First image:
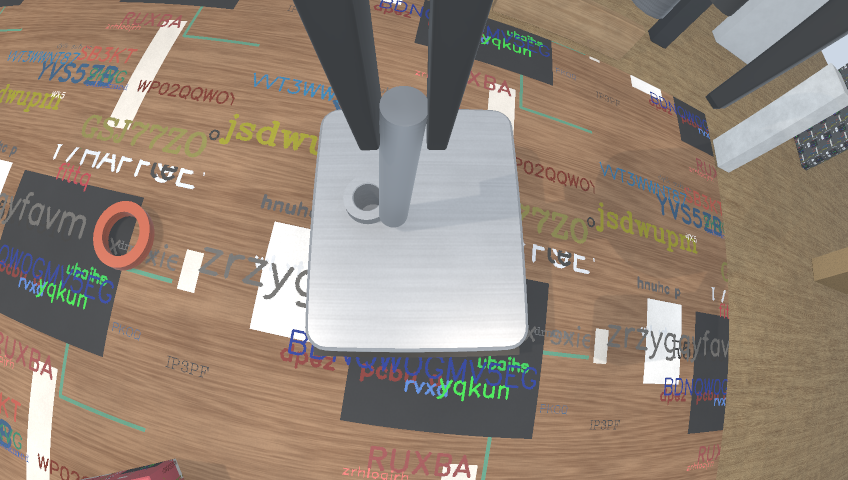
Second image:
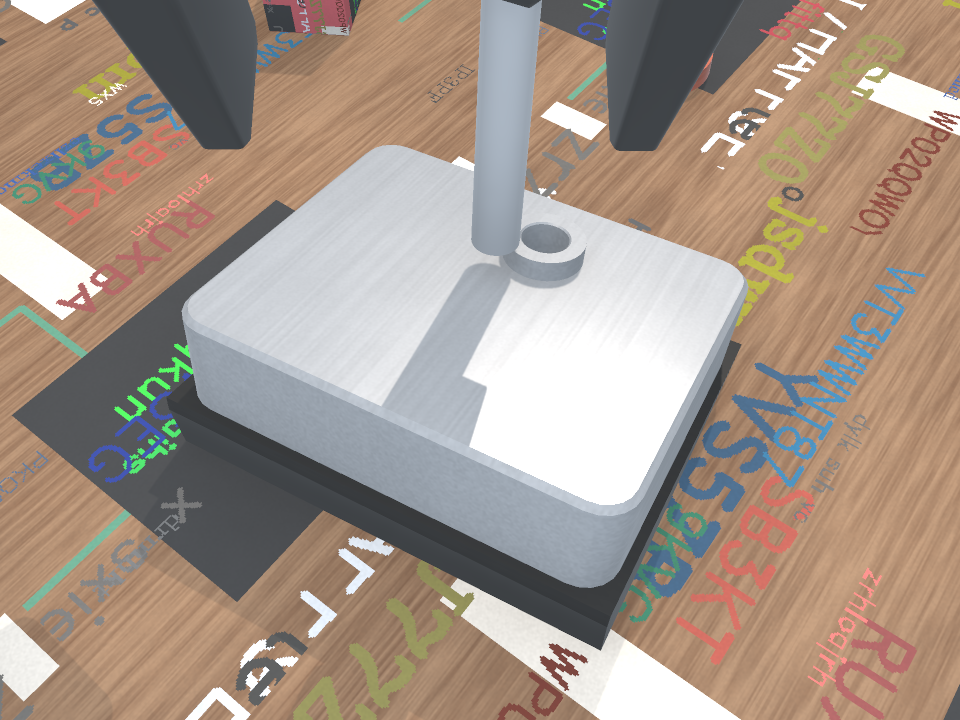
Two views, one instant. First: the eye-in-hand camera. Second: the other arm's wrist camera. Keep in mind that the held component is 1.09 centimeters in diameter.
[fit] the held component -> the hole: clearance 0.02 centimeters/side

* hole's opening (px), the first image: (367, 196)
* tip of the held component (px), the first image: (393, 213)
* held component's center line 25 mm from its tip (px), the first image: (395, 187)
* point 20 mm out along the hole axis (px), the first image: (361, 175)
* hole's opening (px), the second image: (545, 237)
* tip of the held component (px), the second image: (495, 239)
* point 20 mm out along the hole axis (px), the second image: (557, 162)
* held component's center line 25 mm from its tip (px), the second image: (501, 146)
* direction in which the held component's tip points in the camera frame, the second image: [-0.04, 0.67, 0.74]
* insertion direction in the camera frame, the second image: [-0.07, 0.72, 0.69]
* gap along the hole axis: 2.5 mm
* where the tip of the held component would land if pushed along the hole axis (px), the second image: (494, 248)
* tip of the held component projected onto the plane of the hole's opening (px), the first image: (393, 215)
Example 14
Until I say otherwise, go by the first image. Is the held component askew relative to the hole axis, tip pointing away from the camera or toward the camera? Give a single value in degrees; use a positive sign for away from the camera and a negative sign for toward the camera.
1
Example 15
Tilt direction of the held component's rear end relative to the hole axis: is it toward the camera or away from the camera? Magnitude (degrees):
1° toward
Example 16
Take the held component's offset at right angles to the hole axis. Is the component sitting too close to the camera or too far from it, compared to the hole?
Too close
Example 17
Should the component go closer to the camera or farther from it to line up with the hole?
Farther
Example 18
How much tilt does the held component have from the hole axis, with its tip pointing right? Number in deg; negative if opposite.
-4
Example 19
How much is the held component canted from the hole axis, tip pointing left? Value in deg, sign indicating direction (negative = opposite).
4
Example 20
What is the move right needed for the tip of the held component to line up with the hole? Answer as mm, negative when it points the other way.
-8.5
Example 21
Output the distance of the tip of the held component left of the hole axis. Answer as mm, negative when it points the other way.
-8.5
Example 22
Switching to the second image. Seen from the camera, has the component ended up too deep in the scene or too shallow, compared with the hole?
Too shallow
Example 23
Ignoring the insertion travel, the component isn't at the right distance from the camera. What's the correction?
Move it farther from the camera.
